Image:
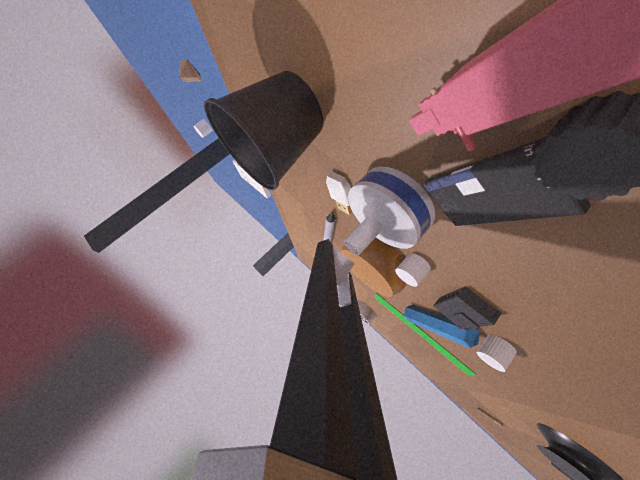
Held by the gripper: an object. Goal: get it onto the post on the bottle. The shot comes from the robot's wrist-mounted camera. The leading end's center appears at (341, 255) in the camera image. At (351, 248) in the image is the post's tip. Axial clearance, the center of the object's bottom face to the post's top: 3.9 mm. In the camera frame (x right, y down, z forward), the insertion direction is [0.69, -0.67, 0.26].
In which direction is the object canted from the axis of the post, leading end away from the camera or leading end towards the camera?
towards

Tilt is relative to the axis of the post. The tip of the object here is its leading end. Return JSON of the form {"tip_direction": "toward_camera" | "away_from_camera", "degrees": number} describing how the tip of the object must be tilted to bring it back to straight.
{"tip_direction": "away_from_camera", "degrees": 8}

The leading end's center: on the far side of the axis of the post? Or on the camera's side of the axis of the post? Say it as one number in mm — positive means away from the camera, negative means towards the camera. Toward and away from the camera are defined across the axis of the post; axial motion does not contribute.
9.7

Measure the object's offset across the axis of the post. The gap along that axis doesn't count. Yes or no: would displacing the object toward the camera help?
Yes

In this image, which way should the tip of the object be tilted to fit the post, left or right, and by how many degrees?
Right, 8 degrees

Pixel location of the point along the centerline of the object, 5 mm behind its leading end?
(336, 263)

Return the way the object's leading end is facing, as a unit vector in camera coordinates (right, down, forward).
[0.59, -0.79, 0.15]

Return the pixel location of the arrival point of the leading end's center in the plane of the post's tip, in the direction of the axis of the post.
(346, 250)

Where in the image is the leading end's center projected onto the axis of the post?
(346, 253)
